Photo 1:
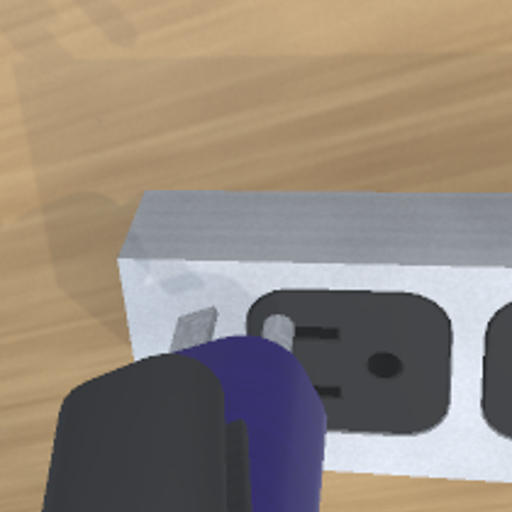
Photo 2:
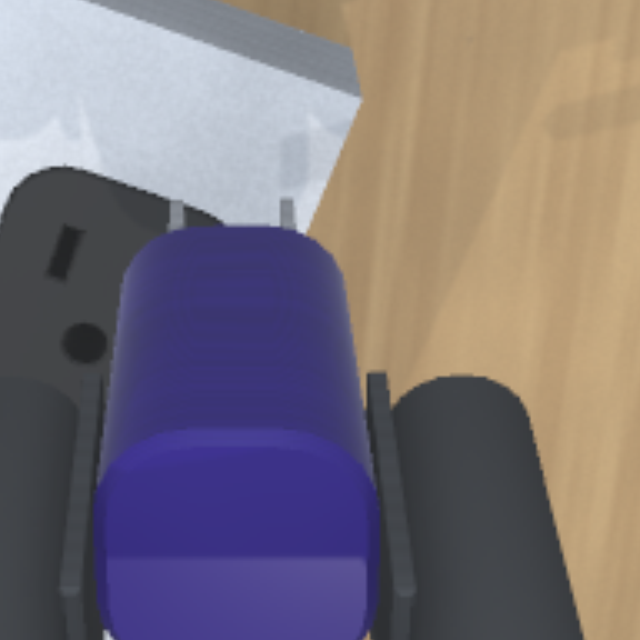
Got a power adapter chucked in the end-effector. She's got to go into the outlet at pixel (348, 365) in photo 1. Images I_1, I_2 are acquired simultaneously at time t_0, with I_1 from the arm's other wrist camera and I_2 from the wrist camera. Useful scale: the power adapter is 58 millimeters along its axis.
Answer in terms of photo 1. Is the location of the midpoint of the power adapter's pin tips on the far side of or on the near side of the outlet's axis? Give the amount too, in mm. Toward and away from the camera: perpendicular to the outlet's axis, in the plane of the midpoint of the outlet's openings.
9 mm to the near side
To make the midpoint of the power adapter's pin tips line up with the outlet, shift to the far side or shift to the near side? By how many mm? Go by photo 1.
9 mm to the far side
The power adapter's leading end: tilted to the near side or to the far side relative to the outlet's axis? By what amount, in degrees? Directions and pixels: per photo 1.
2 degrees to the far side
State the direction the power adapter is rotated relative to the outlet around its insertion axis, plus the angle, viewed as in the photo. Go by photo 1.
counterclockwise, 21°
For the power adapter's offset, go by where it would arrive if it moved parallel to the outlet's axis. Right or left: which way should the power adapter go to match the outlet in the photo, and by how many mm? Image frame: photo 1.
Right, 17 mm
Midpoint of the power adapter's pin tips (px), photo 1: x=245, y=335
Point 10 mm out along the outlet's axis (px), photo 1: x=343, y=405
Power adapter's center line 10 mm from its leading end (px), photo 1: x=237, y=375
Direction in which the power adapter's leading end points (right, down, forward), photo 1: [0.18, -0.56, 0.81]
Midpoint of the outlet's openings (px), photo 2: x=100, y=305
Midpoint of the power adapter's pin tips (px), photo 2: x=232, y=261
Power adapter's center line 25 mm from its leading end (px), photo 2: x=234, y=368
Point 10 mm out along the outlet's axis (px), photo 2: x=92, y=341
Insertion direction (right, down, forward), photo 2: [0.06, -0.33, 0.94]
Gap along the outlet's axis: 8 mm
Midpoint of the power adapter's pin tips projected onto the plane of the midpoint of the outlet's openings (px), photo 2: x=233, y=233
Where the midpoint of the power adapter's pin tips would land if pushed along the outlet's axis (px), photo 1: x=252, y=303
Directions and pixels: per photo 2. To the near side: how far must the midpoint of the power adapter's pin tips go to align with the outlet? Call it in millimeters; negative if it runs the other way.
-12
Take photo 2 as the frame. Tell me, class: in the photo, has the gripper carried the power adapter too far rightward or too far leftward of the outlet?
It has carried it too far rightward.
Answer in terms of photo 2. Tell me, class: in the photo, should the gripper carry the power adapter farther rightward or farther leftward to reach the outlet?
It should carry it farther leftward.
